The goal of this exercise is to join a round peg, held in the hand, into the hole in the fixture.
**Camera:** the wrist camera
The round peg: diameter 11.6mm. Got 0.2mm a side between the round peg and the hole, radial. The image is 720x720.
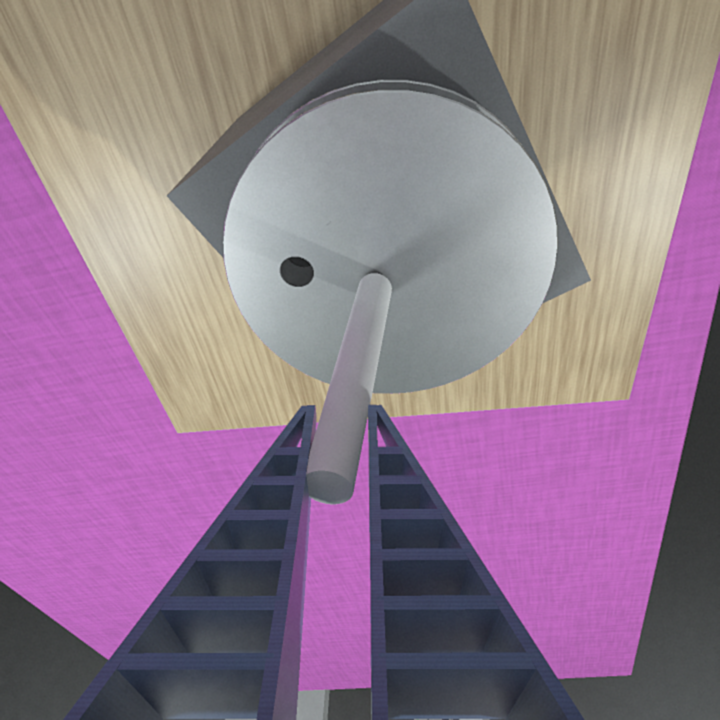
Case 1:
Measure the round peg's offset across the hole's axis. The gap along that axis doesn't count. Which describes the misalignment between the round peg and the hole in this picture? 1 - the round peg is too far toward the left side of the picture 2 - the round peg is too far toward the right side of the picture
2
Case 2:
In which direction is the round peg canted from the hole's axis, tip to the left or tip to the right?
Right
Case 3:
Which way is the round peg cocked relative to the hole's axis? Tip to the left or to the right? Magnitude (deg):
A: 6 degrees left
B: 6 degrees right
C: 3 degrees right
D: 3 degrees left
B
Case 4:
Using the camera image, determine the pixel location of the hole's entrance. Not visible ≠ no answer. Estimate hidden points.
[296, 272]
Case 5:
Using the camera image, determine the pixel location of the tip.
[375, 288]
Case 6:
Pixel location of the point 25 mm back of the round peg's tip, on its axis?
[365, 328]
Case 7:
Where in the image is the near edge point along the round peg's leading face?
[378, 273]
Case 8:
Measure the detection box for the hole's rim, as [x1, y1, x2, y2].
[279, 256, 314, 287]
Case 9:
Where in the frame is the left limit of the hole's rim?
[279, 269]
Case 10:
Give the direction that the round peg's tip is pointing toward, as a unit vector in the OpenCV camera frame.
[0.15, -0.62, 0.77]
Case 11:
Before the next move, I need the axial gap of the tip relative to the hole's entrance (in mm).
2
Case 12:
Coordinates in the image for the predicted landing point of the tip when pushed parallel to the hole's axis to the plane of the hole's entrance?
[375, 285]
